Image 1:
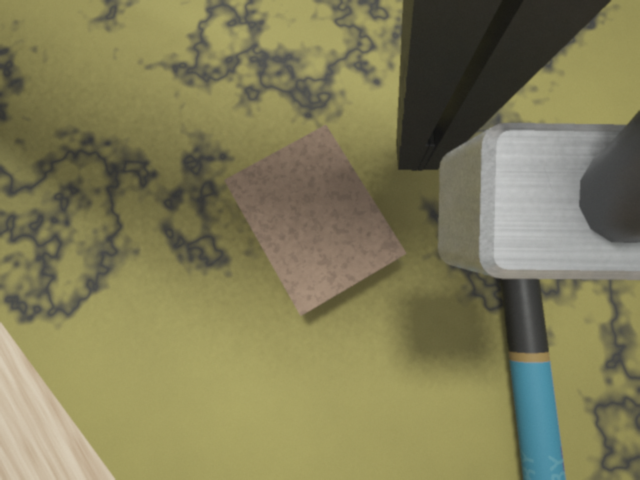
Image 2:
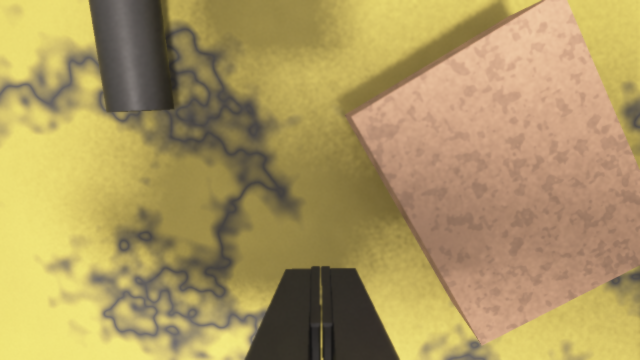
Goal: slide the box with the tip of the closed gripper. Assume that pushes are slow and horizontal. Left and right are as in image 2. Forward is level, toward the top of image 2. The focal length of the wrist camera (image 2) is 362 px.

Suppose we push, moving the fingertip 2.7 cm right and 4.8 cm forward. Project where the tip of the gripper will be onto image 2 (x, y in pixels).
[433, 104]

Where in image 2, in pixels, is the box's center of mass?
[495, 176]

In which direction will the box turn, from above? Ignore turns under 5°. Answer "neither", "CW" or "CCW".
CW

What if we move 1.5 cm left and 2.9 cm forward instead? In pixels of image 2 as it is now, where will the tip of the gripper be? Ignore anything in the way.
[260, 181]

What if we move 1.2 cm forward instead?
[320, 243]

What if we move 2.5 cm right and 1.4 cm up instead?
[429, 316]
